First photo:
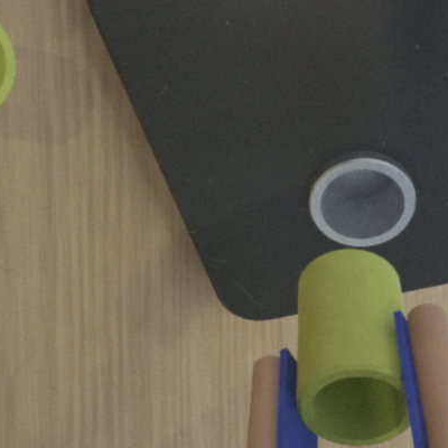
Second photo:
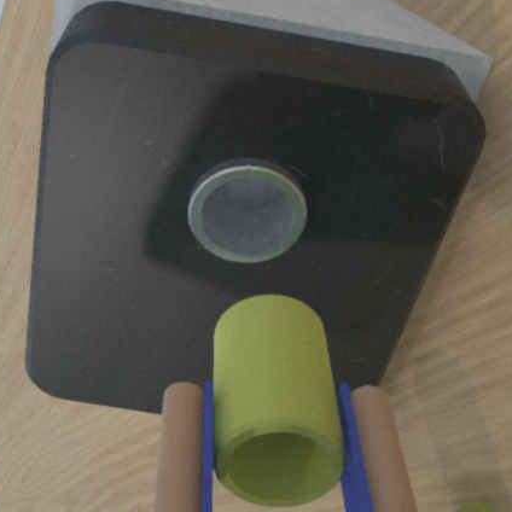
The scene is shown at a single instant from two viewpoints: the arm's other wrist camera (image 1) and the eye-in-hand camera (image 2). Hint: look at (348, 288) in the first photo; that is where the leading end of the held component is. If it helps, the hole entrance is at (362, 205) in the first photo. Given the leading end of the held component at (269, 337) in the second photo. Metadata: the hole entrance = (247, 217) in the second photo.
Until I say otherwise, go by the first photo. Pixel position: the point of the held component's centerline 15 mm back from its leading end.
(354, 357)

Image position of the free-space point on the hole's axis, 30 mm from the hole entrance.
(376, 305)

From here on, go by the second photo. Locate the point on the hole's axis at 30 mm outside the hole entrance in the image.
(249, 329)

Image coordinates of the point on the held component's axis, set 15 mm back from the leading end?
(275, 411)

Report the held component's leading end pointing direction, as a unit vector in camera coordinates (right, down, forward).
[0.03, -0.48, 0.87]

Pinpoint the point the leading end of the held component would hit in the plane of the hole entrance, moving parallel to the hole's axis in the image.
(263, 233)

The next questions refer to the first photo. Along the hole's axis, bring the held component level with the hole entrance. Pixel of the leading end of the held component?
(340, 197)

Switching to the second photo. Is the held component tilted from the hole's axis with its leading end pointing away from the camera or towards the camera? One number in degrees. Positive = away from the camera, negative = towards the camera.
+1.3

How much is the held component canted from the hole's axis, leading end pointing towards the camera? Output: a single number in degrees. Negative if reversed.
-1.3

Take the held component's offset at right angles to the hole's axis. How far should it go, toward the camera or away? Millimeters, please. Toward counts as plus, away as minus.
+4.0 mm

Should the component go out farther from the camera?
No
